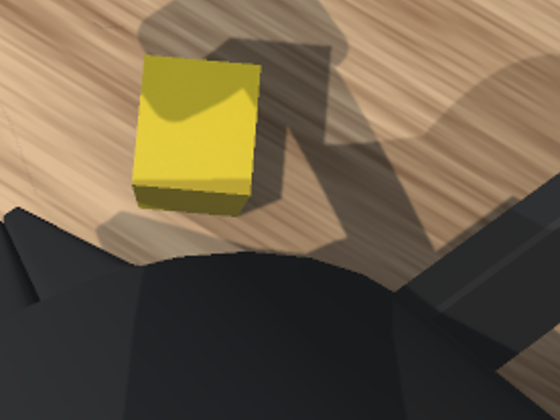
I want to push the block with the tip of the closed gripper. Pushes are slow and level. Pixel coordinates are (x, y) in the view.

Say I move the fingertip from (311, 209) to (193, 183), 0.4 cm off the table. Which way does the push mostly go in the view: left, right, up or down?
left

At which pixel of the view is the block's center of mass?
(194, 142)

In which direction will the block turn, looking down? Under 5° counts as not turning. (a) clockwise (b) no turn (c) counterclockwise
a
